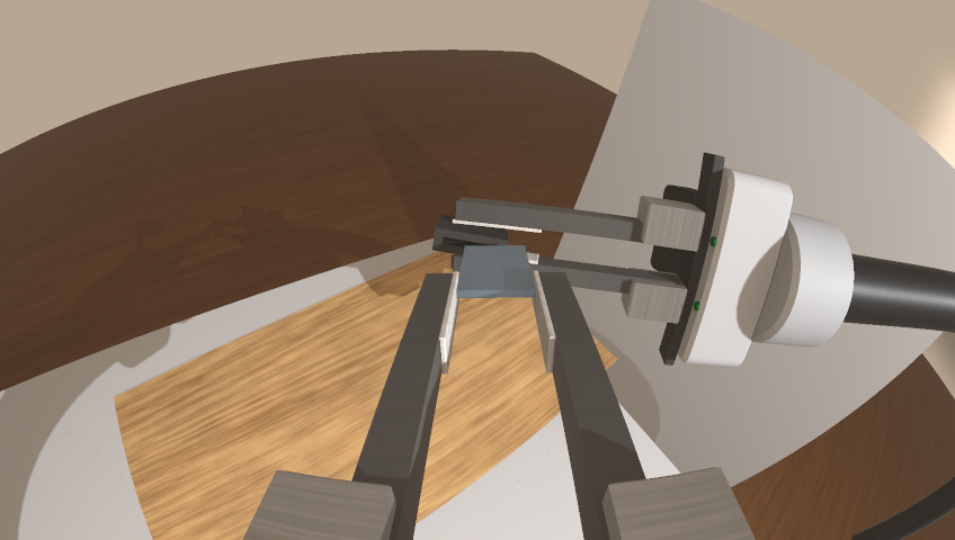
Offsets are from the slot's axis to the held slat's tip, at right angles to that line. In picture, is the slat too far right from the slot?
Yes
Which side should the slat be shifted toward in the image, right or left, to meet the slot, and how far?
Left, 11.4 mm
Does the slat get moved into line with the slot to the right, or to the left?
left
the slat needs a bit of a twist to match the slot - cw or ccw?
cw
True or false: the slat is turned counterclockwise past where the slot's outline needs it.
True
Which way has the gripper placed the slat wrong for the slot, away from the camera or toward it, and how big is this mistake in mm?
Toward the camera, 3.7 mm.
